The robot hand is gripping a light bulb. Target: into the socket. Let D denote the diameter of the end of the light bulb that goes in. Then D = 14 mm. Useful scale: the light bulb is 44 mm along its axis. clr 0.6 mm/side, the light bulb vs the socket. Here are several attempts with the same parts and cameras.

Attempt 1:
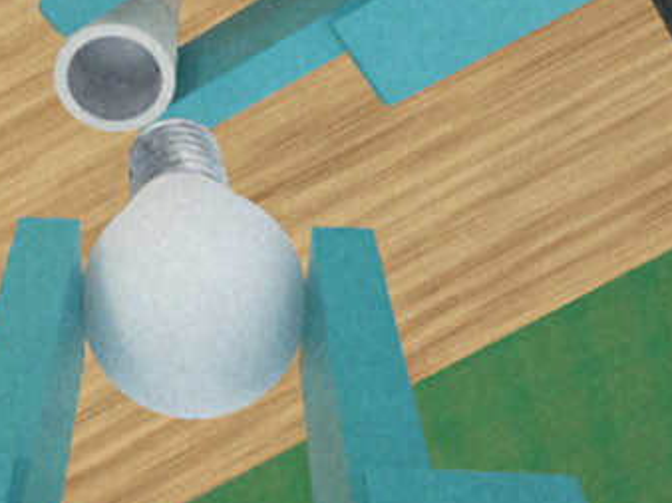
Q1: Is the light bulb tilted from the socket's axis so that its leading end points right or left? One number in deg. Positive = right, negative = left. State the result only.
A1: -7
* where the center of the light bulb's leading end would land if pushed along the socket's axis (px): [176, 113]

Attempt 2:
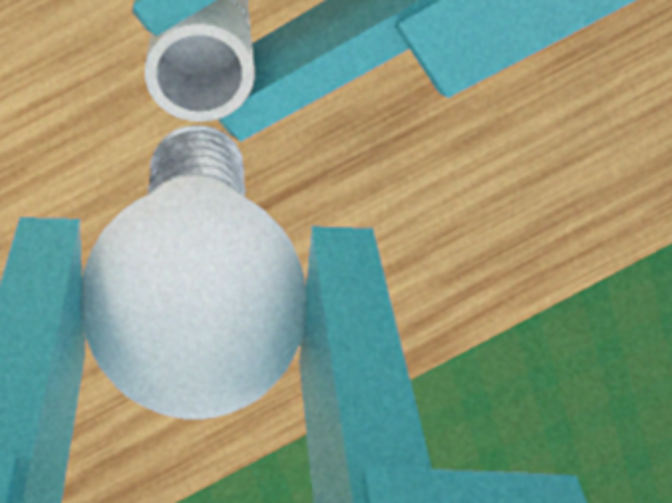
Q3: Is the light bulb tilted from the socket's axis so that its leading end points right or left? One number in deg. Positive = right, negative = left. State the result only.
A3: 0
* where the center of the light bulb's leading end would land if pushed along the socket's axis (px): [199, 74]

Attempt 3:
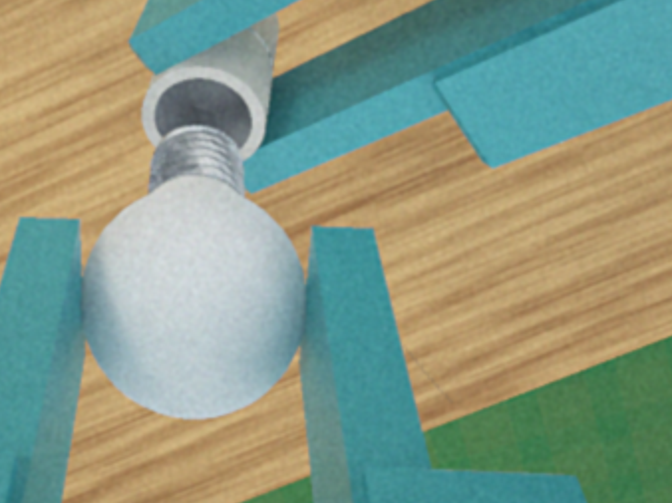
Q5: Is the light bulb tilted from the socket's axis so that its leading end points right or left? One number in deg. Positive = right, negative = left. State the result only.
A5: -6
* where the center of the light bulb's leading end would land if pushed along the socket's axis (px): [203, 137]
